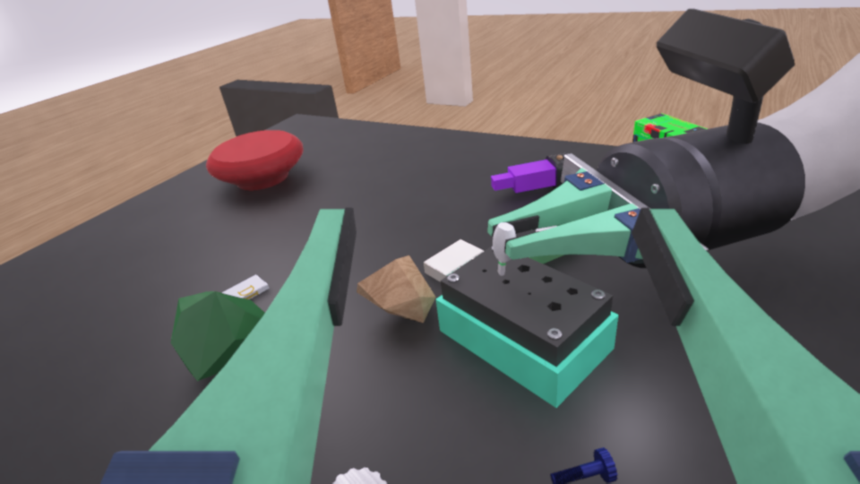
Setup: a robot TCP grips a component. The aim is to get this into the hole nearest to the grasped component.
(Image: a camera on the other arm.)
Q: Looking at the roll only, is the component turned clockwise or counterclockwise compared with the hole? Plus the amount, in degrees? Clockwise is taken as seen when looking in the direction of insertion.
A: Hard to tell from this view: somewhere between 9° clockwise and 41° counterclockwise. I'd look again from closer, or from another side.
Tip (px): [501, 274]
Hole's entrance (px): [506, 281]
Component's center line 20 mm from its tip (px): [504, 246]
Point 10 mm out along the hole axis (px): [505, 267]
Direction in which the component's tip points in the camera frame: [0.01, 0.82, 0.58]
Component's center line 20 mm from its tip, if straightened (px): [500, 245]
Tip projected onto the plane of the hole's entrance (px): [501, 282]
